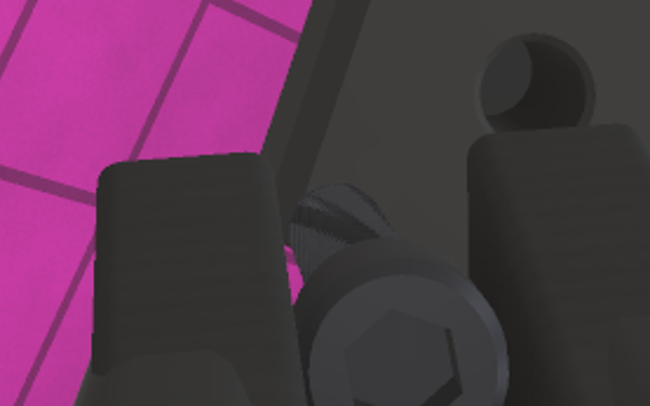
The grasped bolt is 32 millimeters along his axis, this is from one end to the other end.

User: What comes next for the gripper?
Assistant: Shift the grasped bolt 14 mm to the right and 7 mm toward the top of the picture. Then slide it straight in.

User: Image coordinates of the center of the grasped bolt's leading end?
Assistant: (336, 230)

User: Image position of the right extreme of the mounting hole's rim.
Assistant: (587, 95)

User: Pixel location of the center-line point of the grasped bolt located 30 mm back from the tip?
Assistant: (397, 358)

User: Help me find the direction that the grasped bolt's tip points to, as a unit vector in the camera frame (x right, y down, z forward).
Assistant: [-0.02, 0.08, 1.00]

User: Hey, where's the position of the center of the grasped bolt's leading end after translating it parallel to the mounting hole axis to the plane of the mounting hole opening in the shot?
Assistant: (323, 202)

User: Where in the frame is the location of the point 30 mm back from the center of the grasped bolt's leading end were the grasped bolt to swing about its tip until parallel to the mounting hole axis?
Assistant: (397, 358)

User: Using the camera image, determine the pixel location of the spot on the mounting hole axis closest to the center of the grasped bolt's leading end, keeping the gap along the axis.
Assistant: (567, 113)

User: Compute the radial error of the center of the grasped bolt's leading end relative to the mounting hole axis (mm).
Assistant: 16 mm
